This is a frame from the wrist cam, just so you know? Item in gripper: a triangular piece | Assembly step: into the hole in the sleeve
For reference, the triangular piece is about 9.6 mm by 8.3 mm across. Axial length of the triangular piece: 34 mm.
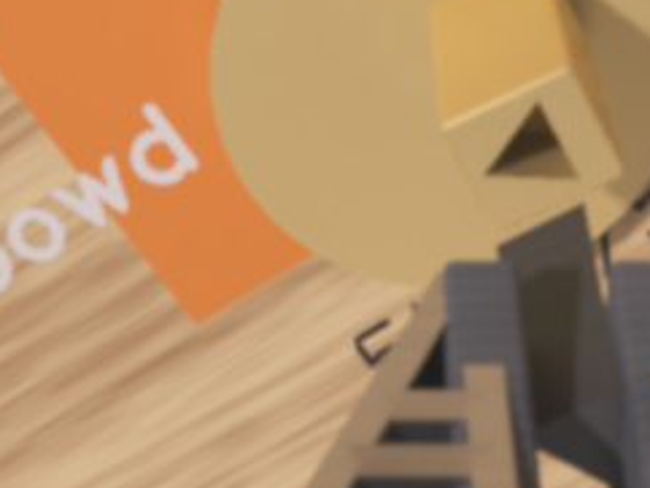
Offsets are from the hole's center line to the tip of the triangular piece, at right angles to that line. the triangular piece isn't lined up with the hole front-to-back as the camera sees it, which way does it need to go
forward, toward the camera

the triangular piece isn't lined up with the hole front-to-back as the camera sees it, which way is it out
back, away from the camera

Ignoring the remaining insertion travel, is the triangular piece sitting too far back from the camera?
Yes.

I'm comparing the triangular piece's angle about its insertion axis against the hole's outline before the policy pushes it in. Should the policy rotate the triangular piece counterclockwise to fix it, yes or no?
Yes.

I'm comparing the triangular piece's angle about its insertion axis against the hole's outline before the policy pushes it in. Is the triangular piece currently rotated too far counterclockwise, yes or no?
No.

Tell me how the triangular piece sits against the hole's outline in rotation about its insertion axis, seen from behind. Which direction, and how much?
Clockwise, 27 degrees
